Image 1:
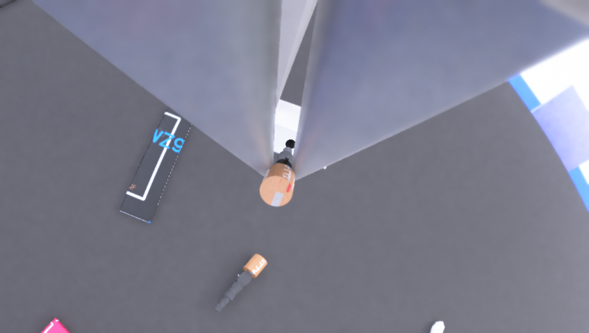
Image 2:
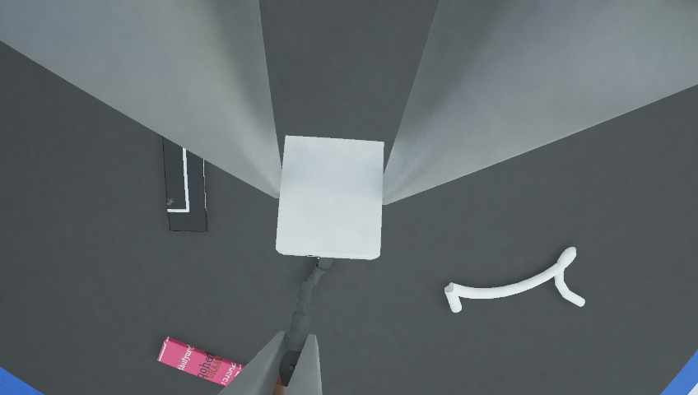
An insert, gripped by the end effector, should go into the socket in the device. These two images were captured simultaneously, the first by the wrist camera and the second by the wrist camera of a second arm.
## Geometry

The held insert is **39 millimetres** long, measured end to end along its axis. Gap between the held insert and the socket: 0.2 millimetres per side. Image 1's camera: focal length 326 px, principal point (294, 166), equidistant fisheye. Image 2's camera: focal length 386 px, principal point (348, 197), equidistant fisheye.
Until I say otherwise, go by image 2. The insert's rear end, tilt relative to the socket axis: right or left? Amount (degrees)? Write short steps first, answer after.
Tip at (306, 282)
20 mm back along its center line: (294, 353)
If it were straight, that would be at (303, 353)
The difference has a component of 8.6 px left
At about 3.69 px/mm, that's 8.6 / 3.69 = 2.3 mm
Its rear end leans asin(2.3 / 20) = 7° that way, so its tip points right
=> Left, 7 degrees
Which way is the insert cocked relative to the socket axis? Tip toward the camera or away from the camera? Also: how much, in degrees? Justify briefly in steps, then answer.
Tip at (306, 282)
20 mm back along its center line: (294, 353)
If it were straight, that would be at (303, 353)
The difference has a component of 2.0 px toward the camera
At about 0.75 px/mm, that's 2.0 / 0.75 = 2.7 mm
Its rear end leans asin(2.7 / 20) = 8° that way, so its tip points away from the camera
=> Away, 8 degrees
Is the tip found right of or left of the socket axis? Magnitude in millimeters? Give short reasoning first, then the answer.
Tip at (306, 282), socket at (312, 255)
Gap along the axis ≈ 7.5 mm
Pushed straight in, it lands at (308, 255)
Its miss has a component of 4.4 px left
Scale that way ≈ 3.63 px/mm
Offset = 4.4 / 3.63 = 1.2 mm
=> Left, 1.2 mm
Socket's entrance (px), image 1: (290, 144)
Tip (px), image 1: (287, 151)
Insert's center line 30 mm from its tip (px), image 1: (279, 179)
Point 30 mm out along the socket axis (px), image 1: (289, 182)
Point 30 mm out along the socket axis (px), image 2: (307, 362)
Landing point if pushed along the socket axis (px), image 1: (287, 143)
